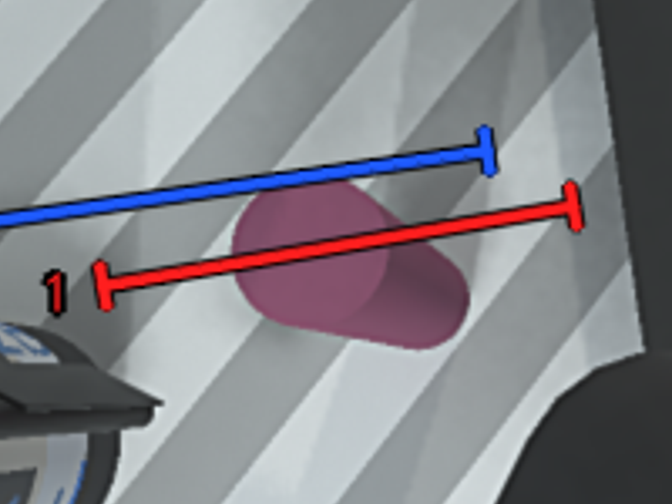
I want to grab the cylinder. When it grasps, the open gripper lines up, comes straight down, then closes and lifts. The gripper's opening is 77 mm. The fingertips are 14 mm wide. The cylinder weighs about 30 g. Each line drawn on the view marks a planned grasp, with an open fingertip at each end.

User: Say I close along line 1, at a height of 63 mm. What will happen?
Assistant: It's held firmly, and lifts cleanly.
